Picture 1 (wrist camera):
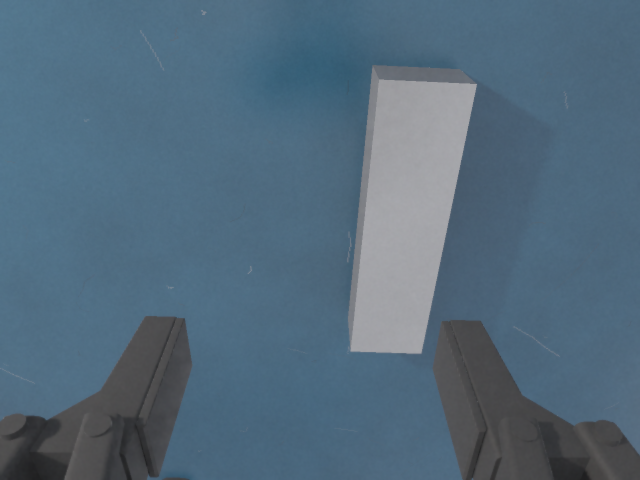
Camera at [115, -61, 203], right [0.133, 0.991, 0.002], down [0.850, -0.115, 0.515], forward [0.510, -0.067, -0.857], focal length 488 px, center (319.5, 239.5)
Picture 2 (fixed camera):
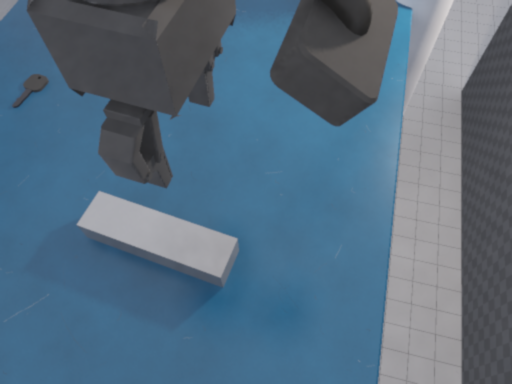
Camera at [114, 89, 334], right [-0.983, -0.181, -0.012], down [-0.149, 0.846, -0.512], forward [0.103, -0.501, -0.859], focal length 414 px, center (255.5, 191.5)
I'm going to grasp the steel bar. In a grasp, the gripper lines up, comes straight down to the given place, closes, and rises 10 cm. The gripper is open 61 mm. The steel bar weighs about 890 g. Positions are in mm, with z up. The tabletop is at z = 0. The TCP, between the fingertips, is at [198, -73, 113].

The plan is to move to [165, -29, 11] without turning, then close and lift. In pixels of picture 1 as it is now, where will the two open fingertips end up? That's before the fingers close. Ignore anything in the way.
[338, 83] and [496, 85]

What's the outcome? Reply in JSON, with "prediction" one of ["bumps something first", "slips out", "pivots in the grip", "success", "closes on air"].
{"prediction": "pivots in the grip"}

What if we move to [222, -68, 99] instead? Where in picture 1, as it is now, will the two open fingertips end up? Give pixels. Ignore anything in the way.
[239, 367] and [445, 369]

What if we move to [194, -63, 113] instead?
[224, 325] and [477, 328]

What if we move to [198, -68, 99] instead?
[218, 304] and [444, 307]
